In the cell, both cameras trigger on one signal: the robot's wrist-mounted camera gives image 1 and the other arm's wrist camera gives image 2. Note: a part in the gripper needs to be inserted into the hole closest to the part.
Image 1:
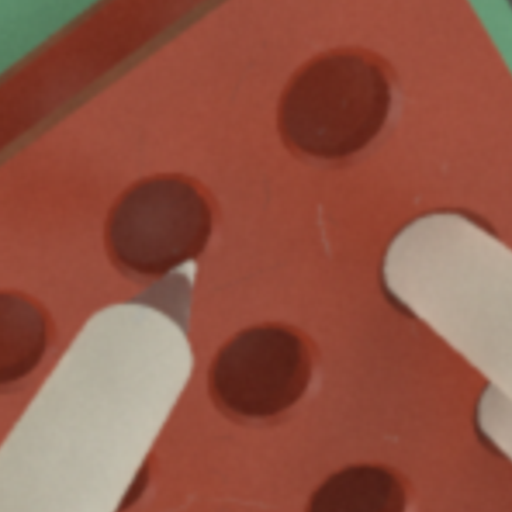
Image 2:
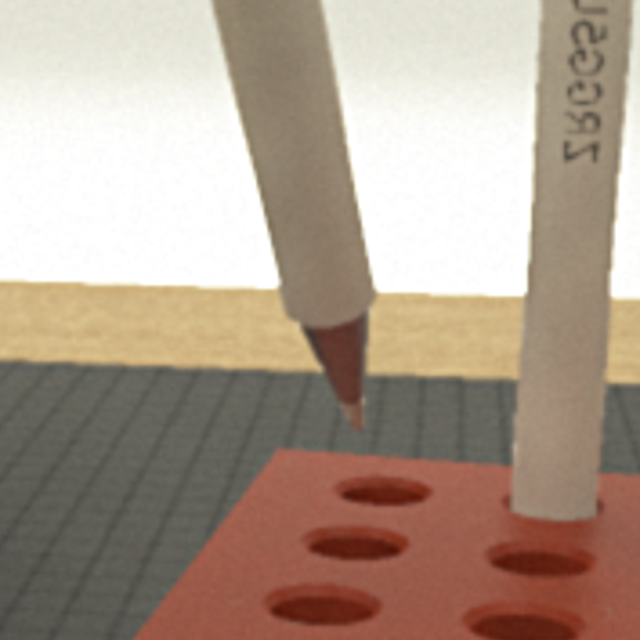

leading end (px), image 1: (190, 265)
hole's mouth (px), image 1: (162, 230)
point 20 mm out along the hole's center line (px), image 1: (194, 272)
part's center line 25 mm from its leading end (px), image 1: (131, 358)
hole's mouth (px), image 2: (354, 542)
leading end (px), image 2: (357, 428)
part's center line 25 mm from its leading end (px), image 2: (328, 291)
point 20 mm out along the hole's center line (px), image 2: (359, 411)
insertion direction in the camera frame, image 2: [0.00, 0.95, 0.30]
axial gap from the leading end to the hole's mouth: 18 mm
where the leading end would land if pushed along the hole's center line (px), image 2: (353, 542)
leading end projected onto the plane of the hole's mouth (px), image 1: (163, 228)
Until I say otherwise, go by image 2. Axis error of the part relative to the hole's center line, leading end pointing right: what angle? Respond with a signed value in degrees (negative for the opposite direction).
11
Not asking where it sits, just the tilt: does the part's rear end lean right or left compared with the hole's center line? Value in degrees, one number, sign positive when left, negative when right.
11
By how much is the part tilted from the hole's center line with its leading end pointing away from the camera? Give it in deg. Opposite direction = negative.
26
